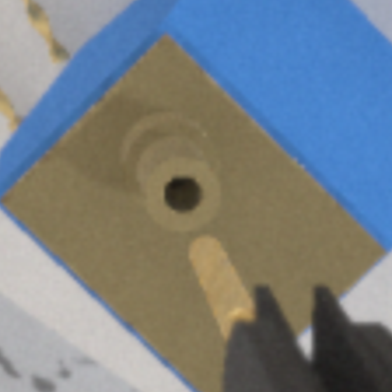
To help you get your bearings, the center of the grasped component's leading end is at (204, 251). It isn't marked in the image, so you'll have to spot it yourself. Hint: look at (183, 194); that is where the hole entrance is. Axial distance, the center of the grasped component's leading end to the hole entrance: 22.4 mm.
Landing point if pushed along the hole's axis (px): (184, 205)
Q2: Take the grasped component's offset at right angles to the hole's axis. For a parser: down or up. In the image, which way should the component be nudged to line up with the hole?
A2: up
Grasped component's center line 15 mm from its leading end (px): (224, 291)
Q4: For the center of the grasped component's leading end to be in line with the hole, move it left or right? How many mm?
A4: Left, 0.3 mm
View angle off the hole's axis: 15 degrees
